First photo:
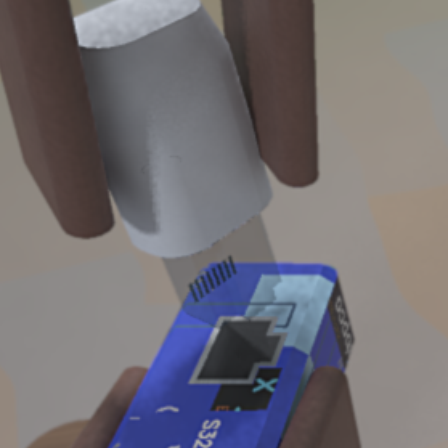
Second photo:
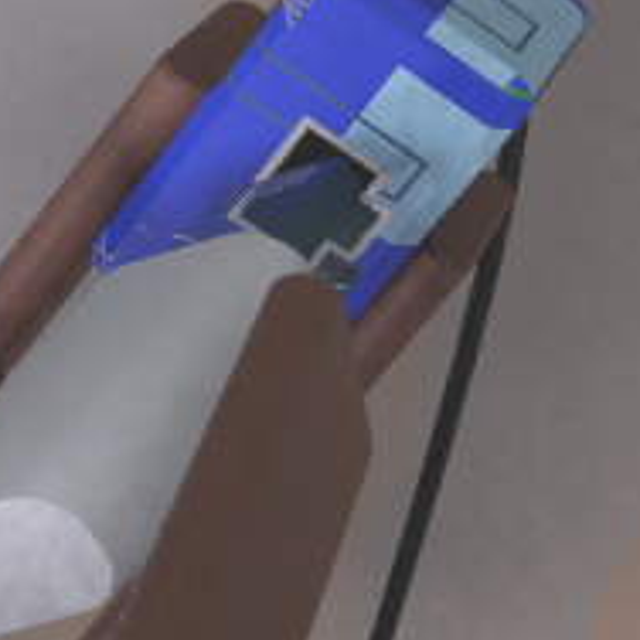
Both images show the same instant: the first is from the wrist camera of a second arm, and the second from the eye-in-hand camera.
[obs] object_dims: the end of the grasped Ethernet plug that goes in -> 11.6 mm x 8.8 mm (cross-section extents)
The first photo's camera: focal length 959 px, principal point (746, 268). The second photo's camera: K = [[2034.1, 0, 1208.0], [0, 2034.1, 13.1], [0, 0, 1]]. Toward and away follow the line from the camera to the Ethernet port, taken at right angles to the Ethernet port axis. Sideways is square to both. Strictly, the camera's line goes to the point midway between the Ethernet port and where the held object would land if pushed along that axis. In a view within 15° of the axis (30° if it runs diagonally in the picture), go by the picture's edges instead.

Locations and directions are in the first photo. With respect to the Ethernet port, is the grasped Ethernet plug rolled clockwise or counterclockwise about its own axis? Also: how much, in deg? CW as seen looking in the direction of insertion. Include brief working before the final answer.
Across its tip, its midline runs from (202, 322) to (265, 274)
Matched to the Ethernet port, that would run from (221, 325) to (246, 271)
So it's rolled about 30° clockwise
So: clockwise, 30°
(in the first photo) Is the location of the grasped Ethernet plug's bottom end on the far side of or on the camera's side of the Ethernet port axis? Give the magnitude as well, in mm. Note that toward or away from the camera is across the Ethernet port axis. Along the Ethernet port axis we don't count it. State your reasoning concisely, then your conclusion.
The first photo: tip at (234, 297), Ethernet port at (235, 349)
The second photo: tip at (303, 204), Ethernet port at (308, 195)
Let g be the gap along the axis, d the offset away from the first photo's camera, and s the offset to the right in the first photo
s ≈ 2.2 mm
In the first photo it looks 7.1 mm out along the axis: 0.74 g + 0.67 d - 0.01 s = 7.1
In the second photo it looks 0.9 mm out along the axis: 0.64 g - 0.67 d - 0.38 s = 0.9
Solving: g = 6.4 mm, d = 3.5 mm
So: far side, 3.5 mm
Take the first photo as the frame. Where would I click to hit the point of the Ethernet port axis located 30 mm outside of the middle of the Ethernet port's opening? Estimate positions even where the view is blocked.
(172, 185)
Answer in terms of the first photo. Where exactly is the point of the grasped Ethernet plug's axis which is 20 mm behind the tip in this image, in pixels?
(194, 187)
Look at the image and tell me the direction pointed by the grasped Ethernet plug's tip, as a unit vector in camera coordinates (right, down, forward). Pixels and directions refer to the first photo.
[-0.09, 0.75, 0.66]
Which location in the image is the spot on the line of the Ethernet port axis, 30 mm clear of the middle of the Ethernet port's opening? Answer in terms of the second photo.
(130, 405)
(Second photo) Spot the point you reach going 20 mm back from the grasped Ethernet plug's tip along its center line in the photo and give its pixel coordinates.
(185, 344)
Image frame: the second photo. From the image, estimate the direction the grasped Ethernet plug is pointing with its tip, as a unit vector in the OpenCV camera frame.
[0.03, -0.43, 0.90]
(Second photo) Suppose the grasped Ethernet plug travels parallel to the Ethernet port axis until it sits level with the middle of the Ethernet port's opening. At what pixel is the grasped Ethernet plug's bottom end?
(335, 166)
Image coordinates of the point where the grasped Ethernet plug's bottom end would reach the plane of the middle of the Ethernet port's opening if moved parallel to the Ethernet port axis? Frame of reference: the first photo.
(246, 329)
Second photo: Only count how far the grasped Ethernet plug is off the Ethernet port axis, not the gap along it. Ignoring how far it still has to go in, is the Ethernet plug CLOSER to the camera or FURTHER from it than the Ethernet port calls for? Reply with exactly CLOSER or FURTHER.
CLOSER
